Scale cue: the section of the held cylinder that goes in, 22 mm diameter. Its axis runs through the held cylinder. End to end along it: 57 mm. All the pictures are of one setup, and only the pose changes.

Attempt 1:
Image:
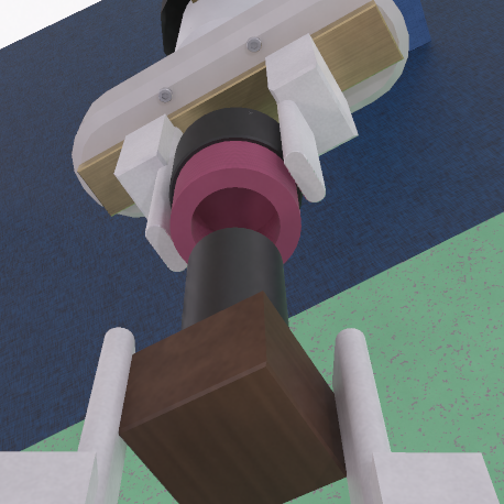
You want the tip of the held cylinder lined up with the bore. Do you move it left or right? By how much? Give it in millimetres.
0 mm

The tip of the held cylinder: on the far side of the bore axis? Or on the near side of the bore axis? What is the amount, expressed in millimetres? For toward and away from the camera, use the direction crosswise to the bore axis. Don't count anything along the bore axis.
0 mm

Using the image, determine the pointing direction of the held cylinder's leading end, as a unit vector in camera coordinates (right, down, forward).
[0.00, -0.45, 0.89]

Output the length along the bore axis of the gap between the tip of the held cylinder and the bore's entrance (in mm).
19 mm

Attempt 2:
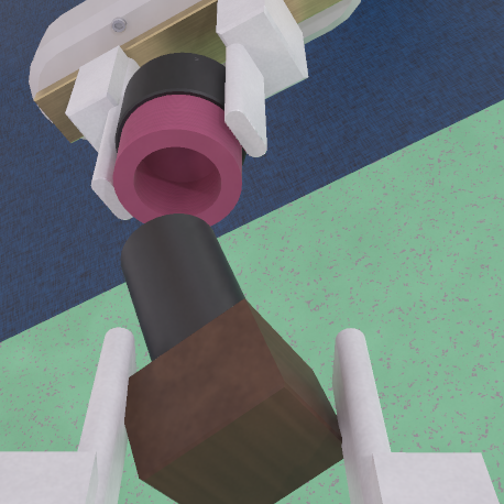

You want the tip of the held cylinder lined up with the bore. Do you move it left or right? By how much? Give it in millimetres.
0 mm

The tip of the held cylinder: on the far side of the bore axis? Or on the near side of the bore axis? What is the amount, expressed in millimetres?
Near side, 3 mm

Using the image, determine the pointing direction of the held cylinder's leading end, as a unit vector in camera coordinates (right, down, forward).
[-0.32, -0.57, 0.76]

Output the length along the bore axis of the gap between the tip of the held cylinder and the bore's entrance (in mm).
30 mm

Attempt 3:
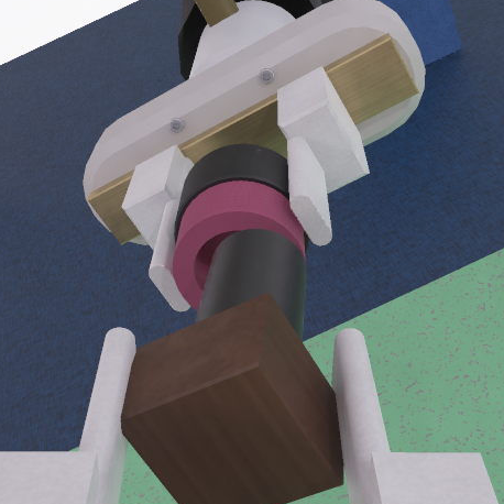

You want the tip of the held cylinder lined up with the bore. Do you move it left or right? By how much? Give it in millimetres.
Left, 5 mm

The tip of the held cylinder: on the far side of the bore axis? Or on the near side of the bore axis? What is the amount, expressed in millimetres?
Near side, 8 mm

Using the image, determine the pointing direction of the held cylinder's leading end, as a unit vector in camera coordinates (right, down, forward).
[0.11, -0.44, 0.89]

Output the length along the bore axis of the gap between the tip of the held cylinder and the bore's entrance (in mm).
12 mm

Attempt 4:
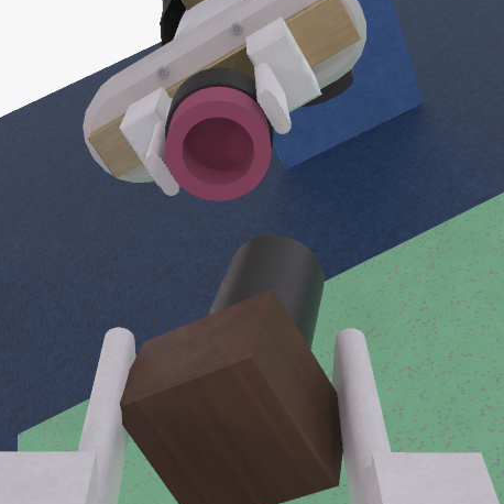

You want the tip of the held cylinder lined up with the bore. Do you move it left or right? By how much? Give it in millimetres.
Left, 15 mm

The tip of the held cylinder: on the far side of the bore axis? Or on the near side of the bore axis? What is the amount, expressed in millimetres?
Far side, 6 mm

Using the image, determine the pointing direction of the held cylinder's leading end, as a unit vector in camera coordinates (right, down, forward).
[0.20, -0.39, 0.90]

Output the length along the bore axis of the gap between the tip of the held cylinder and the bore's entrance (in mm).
72 mm
